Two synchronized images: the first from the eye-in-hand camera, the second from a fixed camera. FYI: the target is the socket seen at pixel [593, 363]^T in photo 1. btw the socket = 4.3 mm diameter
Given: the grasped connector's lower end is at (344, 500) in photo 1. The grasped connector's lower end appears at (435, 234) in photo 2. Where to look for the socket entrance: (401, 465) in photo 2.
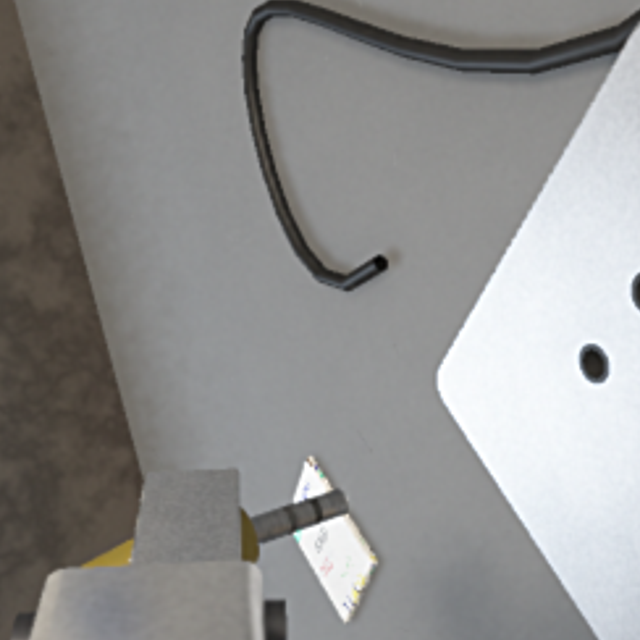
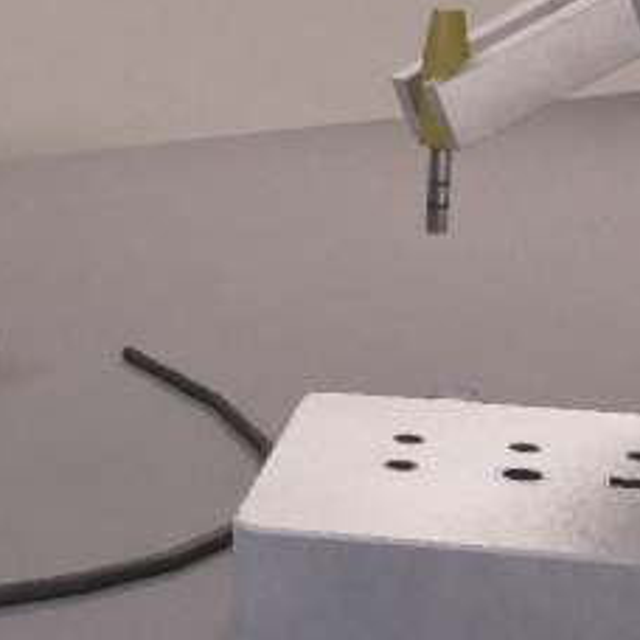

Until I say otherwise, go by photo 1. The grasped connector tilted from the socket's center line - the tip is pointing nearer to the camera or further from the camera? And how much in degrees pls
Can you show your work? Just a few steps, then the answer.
If it were straight, the grasped connector would be seen about 63° from end-on
It's seen about 63° from end-on
Its tail end leans 63 - 63 = 0°
So: 0 degrees

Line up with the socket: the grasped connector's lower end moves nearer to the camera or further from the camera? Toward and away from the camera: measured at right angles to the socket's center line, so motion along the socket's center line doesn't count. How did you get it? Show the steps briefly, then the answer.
Photo 1: tip at (344, 500), socket at (593, 363)
Photo 2: tip at (435, 234), socket at (401, 465)
Let g be the gap along the axis, d the offset away from photo 1's camera, and s the offset downward in photo 1
s ≈ 7.0 mm
In photo 1 it looks 34.1 mm out along the axis: 0.73 g + 0.68 d - 0.02 s = 34.1
In photo 2 it looks 37.1 mm out along the axis: 0.95 g - 0.28 d - 0.15 s = 37.1
Solving: g = 41.8 mm, d = 5.5 mm
So: Nearer

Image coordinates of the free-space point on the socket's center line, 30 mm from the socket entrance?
(424, 416)

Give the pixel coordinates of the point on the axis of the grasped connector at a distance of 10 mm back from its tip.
(274, 524)

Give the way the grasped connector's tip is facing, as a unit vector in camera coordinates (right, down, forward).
[0.85, -0.24, 0.47]

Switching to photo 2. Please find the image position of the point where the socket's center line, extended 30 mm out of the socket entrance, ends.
(410, 295)

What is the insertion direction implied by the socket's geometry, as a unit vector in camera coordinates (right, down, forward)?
[-0.02, 0.95, 0.32]

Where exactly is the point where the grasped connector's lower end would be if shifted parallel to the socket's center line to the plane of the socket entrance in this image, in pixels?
(421, 482)

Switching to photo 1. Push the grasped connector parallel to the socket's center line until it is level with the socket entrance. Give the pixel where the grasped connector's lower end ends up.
(585, 417)
